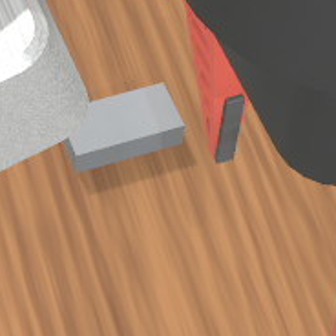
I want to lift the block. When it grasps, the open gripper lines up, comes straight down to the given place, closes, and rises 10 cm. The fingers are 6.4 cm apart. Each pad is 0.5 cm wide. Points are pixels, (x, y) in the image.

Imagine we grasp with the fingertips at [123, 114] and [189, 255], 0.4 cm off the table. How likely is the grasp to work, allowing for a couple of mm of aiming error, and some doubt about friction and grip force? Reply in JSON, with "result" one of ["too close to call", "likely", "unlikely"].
{"result": "unlikely"}
